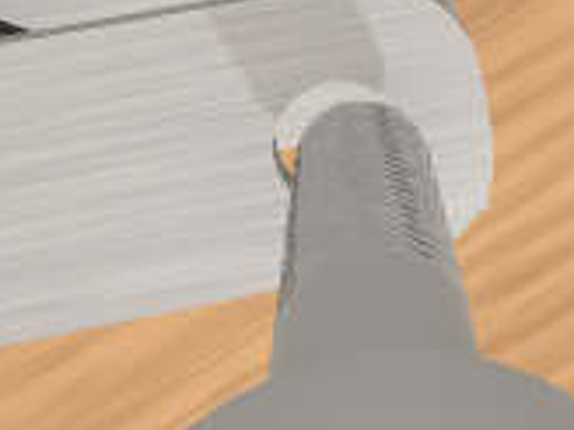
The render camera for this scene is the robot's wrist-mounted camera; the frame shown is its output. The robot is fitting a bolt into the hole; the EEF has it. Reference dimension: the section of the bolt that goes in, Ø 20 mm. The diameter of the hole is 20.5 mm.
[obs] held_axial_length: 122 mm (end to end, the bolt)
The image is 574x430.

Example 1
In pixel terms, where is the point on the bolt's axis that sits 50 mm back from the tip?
(370,290)

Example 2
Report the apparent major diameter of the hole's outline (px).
135 px

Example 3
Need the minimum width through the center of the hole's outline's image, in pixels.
126 px

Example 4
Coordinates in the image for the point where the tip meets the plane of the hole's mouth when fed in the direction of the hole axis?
(361,145)

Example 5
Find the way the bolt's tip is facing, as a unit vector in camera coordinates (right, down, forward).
[-0.17, -0.18, 0.97]

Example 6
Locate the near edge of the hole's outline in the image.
(340,81)

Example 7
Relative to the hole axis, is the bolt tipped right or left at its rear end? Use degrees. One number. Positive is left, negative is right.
0

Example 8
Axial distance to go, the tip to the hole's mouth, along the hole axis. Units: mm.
8.7 mm

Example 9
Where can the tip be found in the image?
(362,163)

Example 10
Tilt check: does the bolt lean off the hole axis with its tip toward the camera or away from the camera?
Away

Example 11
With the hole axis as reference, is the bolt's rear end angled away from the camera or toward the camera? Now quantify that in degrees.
Toward, 2°

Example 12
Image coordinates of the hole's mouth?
(340,146)
